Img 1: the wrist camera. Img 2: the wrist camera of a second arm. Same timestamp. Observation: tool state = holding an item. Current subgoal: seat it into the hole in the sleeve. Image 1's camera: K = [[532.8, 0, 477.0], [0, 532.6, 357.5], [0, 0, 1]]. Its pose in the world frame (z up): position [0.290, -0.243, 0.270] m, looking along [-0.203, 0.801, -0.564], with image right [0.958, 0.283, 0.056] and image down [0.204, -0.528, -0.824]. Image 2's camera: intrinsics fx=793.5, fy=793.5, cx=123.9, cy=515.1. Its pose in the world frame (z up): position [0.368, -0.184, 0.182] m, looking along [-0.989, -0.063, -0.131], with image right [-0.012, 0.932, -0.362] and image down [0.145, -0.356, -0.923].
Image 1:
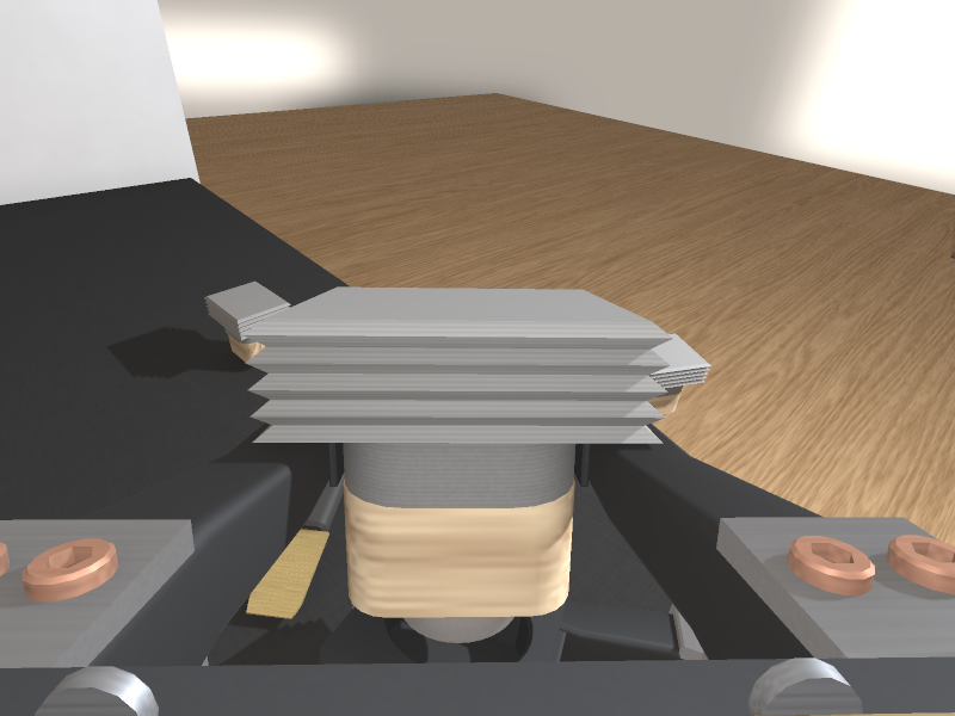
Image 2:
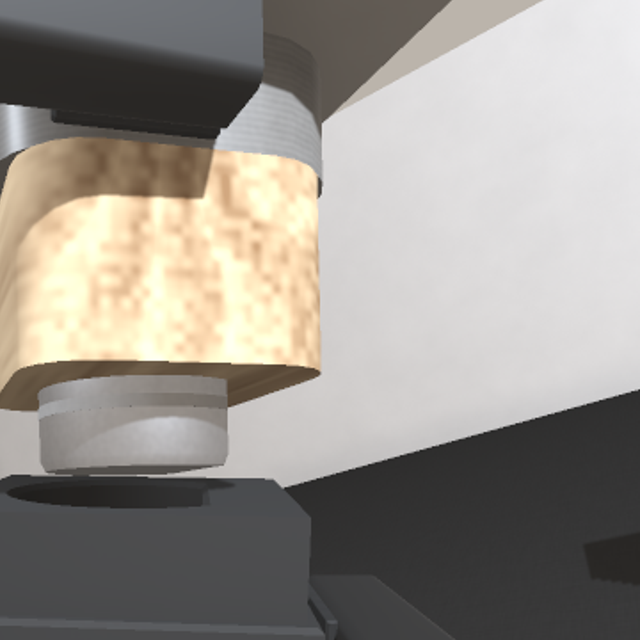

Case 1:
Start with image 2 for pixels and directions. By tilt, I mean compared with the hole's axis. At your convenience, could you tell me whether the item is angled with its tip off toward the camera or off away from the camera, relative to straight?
Toward
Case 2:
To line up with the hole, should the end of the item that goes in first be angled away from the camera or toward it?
away
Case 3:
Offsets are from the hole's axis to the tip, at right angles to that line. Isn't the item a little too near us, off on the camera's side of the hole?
No
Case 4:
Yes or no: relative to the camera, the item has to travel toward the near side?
Yes
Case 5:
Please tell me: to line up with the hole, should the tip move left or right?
left
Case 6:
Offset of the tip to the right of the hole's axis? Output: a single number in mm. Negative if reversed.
1.5
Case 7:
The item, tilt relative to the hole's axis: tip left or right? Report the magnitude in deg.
2° right
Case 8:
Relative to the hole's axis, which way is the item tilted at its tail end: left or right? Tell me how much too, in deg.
2° left
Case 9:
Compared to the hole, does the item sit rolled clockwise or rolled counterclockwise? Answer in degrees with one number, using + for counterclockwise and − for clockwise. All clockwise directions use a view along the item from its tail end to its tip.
20
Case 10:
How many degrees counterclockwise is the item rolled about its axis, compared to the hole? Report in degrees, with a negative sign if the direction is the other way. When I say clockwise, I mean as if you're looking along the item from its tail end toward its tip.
20
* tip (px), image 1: [459, 599]
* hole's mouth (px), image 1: [459, 615]
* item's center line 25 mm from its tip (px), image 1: [459, 479]
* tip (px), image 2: [142, 470]
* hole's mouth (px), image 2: [129, 491]
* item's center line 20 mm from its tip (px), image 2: [138, 300]
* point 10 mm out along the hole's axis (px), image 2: [130, 405]
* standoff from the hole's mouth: 2.4 mm
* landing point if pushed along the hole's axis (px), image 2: [142, 491]
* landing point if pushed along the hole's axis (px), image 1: [457, 609]
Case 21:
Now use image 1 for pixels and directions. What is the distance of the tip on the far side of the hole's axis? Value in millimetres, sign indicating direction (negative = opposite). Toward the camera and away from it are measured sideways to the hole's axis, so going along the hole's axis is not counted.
1.6
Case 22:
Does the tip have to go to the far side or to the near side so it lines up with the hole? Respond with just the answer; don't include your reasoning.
near side
